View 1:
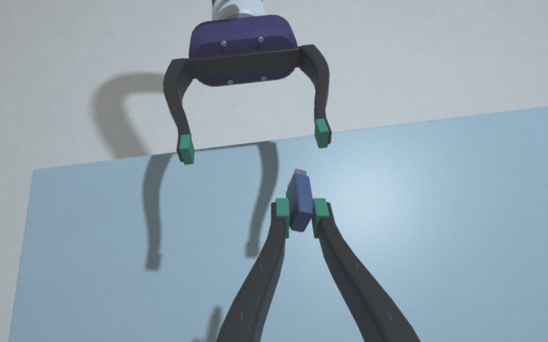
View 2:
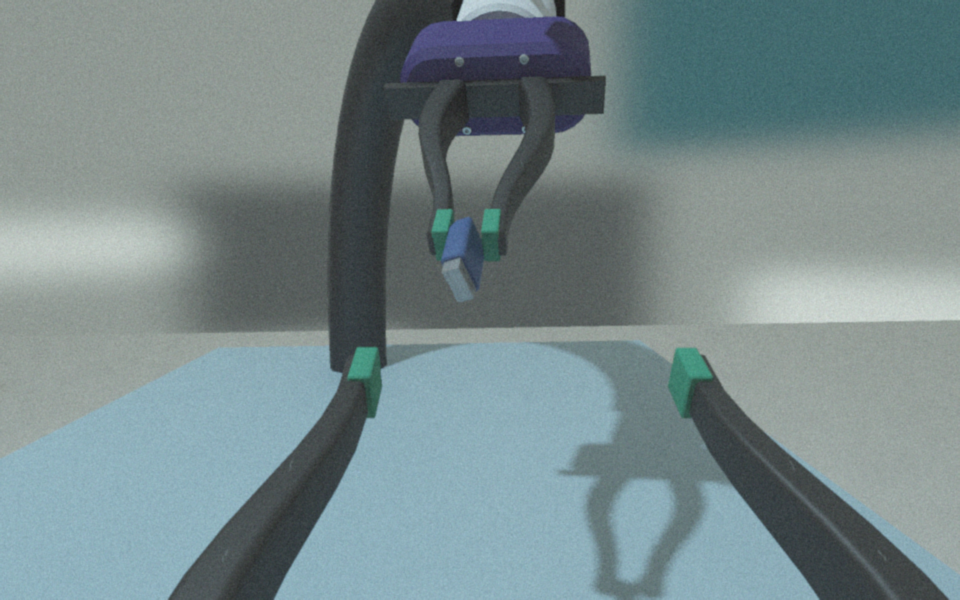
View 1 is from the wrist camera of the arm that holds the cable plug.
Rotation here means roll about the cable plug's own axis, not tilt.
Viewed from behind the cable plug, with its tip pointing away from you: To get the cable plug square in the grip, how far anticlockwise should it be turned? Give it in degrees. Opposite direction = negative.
+18

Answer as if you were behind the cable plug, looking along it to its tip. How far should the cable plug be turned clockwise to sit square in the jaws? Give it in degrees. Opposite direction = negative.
-18
